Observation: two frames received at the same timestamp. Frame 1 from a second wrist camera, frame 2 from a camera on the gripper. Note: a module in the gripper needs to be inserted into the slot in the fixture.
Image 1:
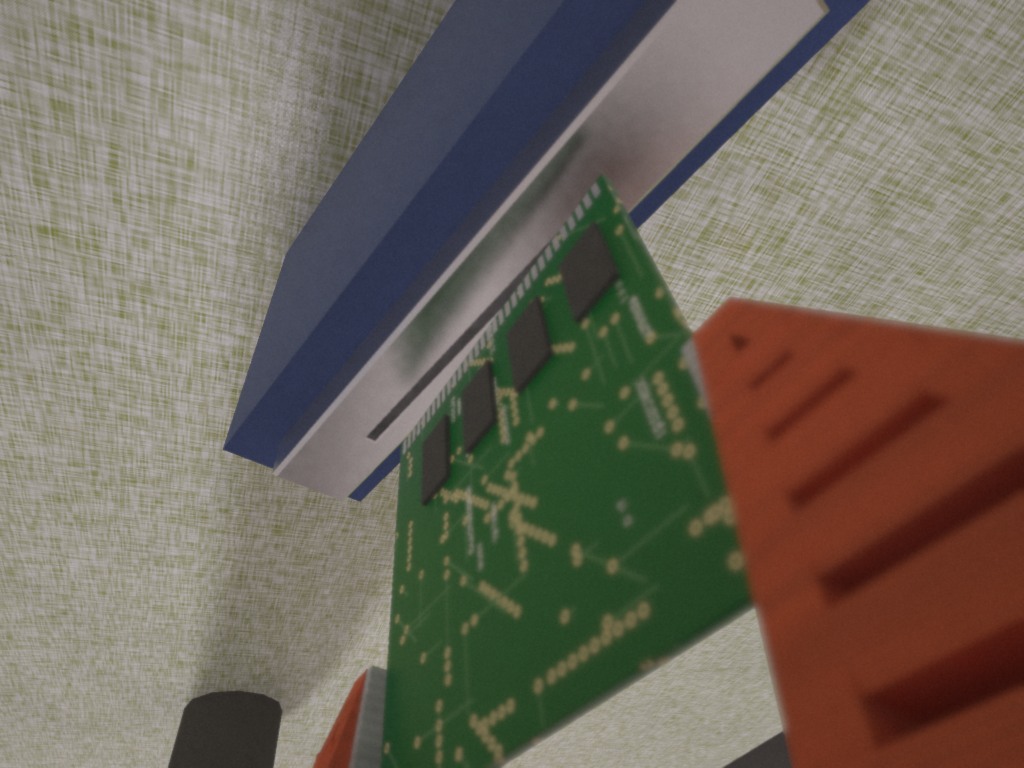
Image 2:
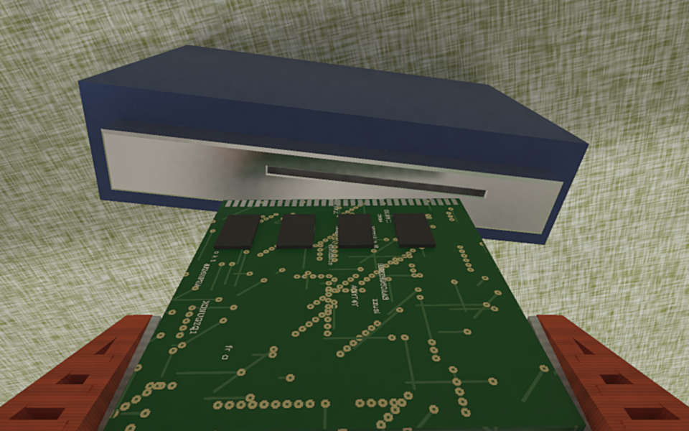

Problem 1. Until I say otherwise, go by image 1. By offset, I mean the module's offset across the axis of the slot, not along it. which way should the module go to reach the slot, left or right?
left
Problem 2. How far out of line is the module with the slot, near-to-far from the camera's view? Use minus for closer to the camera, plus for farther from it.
-9.8 mm
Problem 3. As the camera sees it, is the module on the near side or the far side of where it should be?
the near side
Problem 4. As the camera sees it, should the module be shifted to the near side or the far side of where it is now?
the far side
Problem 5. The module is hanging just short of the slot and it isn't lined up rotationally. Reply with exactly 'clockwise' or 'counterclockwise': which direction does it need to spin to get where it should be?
clockwise
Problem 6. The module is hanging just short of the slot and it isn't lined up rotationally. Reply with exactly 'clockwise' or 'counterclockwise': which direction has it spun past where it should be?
counterclockwise
